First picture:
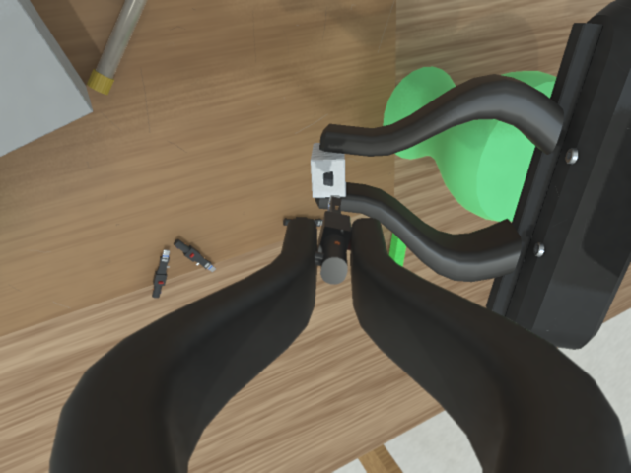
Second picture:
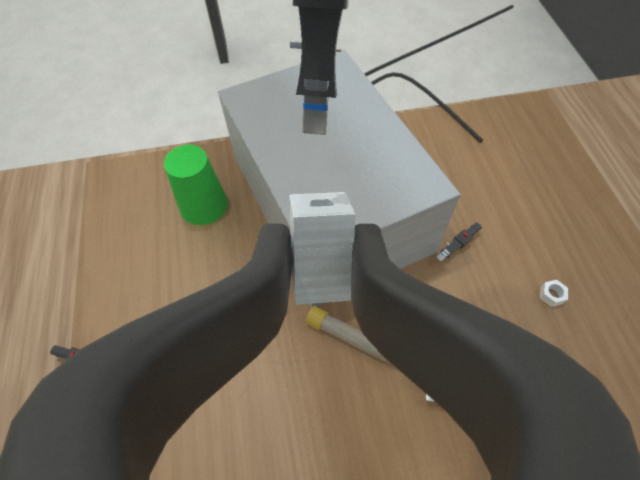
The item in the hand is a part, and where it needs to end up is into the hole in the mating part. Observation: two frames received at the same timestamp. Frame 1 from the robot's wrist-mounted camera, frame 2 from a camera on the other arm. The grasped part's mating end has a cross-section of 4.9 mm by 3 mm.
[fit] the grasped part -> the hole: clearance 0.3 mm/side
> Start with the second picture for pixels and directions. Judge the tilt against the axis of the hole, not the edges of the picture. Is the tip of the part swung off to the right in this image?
No.
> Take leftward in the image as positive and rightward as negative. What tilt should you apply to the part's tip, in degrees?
-3°
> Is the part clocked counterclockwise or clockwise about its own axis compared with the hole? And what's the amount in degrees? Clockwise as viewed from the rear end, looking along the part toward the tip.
clockwise, 15 degrees
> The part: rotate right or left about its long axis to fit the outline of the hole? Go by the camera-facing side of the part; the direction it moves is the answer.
right
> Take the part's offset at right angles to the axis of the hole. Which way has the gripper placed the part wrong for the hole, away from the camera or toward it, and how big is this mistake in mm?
Toward the camera, 2 mm.
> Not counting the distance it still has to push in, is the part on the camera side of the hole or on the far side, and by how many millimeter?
On the camera side, 2 mm.
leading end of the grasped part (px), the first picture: (333, 201)
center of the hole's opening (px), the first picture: (328, 179)
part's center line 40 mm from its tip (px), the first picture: (334, 257)
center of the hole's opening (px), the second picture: (321, 202)
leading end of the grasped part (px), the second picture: (314, 132)
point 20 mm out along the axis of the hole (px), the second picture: (322, 114)
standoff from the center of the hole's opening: 17 mm
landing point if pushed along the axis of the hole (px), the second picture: (314, 206)
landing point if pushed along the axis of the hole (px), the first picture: (333, 183)
